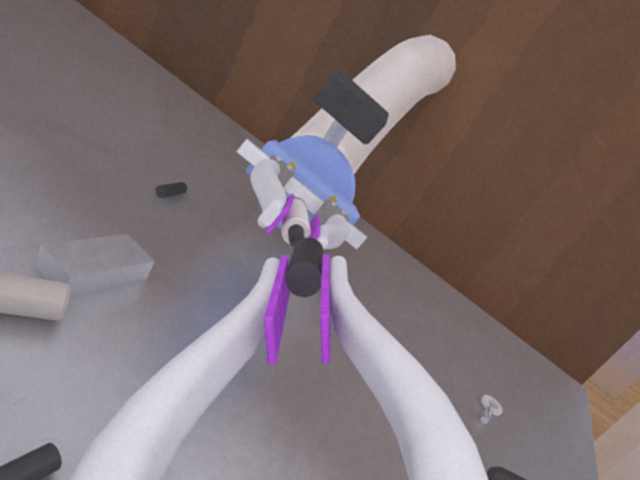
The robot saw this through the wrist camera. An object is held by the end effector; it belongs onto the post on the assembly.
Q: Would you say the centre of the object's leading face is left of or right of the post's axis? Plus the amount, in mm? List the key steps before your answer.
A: Leading end at (308, 252), post at (297, 245)
Gap along the axis ≈ 9.2 mm
Pushed straight on, it lands at (307, 244)
Its miss has a component of 10.5 px right
Scale that way ≈ 2.64 px/mm
Offset = 10.5 / 2.64 = 4.0 mm
Final answer: 4.0 mm right
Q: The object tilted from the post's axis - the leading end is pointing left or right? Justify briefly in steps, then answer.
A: Leading end at (308, 252)
20 mm back along its center line: (305, 269)
If it were straight, that would be at (311, 271)
The difference has a component of 5.5 px left
At about 3.13 px/mm, that's 5.5 / 3.13 = 1.8 mm
Its rear end leans asin(1.8 / 20) = 5° that way, so its leading end points right
Final answer: Right
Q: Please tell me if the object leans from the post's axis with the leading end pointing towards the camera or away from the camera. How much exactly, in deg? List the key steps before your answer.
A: If it were straight, the object would be seen about 18° from end-on
It's seen about 17° from end-on
Its rear end leans 18 - 17 = 1° towards the camera, so its leading end points away from the camera
Final answer: 1° away
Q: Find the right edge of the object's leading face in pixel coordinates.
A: (324, 250)
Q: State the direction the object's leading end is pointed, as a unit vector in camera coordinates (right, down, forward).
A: [0.03, -0.26, 0.97]
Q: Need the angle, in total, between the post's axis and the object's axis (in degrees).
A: 5
